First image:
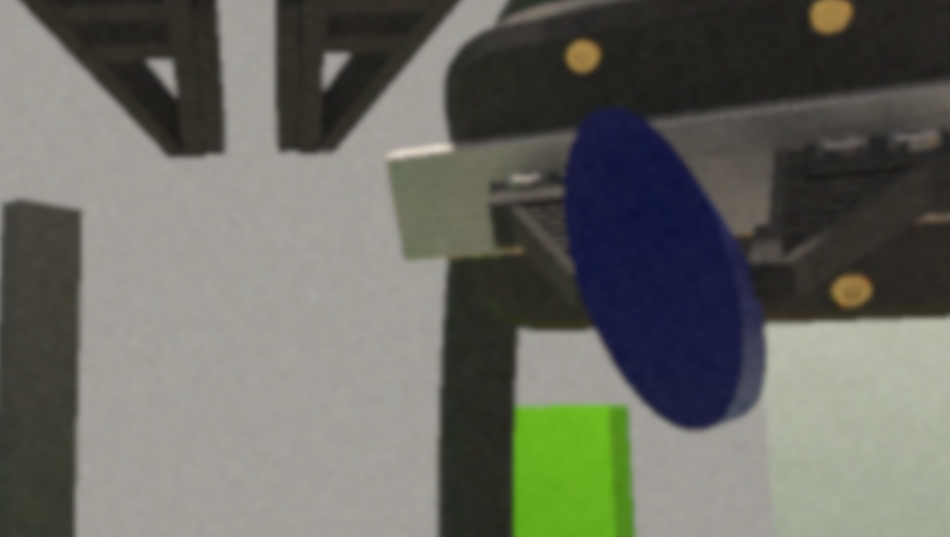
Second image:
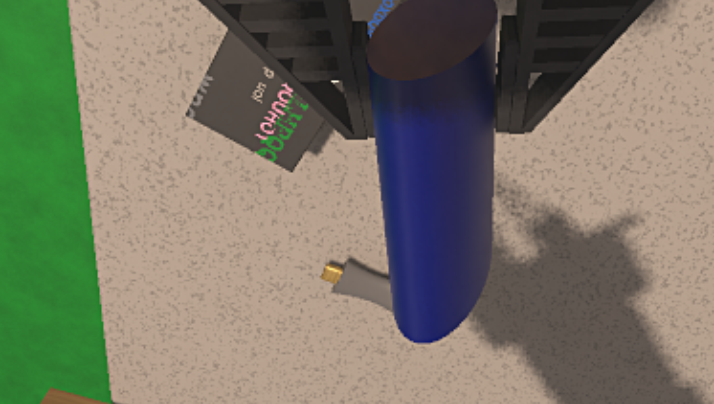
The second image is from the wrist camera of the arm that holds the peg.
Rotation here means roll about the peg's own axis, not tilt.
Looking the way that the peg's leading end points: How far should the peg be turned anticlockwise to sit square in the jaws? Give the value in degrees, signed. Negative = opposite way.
14
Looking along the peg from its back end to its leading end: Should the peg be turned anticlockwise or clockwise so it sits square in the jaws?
anticlockwise
